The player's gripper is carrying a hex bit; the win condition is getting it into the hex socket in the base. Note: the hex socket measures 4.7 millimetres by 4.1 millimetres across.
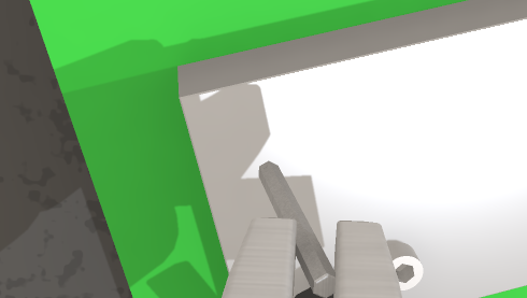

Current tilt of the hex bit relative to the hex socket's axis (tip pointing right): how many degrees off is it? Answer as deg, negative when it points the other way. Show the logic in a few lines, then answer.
Tip at [268, 170]
30 mm back along its center line: [305, 244]
If it were straight, that would be at [289, 248]
The difference has a component of 16.3 px right
At about 6.64 px/mm, that's 16.3 / 6.64 = 2.5 mm
Its rear end leans asin(2.5 / 30) = 5° that way, so its tip points left
Answer: -5
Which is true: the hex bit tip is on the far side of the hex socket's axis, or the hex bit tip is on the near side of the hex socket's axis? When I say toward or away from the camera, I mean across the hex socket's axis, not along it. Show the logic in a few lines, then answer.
Tip at [268, 170], hex socket at [404, 273]
Gap along the axis ≈ 3.0 mm
Pushed straight in, it lands at [266, 164]
Its miss has a component of 152.2 px to the near side
Scale that way ≈ 4.54 px/mm
Offset = 152.2 / 4.54 = 33.5 mm
Answer: Near side
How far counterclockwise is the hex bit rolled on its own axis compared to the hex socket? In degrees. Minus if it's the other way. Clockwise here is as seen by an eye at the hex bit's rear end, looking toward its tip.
-13
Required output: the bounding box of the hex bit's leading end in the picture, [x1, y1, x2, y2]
[258, 160, 277, 180]
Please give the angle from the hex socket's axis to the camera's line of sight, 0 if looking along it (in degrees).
33
